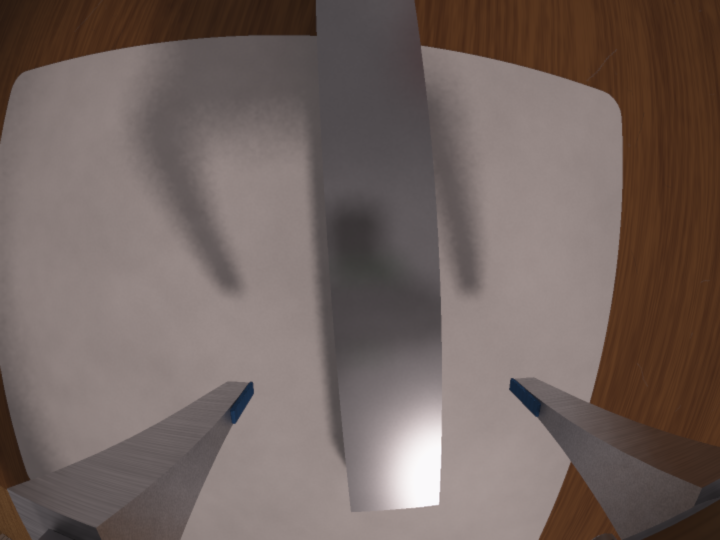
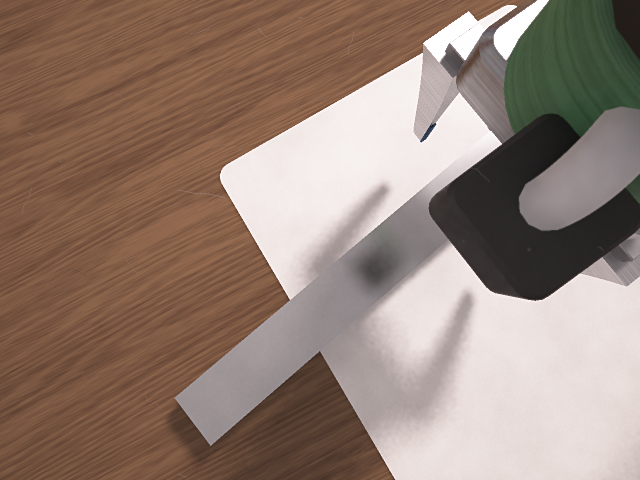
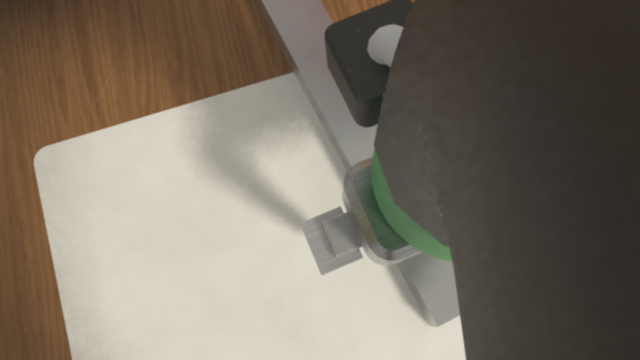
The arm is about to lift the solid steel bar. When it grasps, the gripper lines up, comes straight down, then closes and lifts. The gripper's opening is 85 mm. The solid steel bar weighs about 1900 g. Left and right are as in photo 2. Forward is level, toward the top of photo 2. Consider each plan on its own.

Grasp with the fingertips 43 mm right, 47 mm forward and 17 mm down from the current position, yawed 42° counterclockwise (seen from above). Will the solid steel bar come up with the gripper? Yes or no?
No

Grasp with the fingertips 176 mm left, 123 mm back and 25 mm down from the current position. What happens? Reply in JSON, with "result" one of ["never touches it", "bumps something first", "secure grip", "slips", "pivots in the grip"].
{"result": "pivots in the grip"}

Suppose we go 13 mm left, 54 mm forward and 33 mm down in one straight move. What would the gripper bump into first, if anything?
The solid steel bar
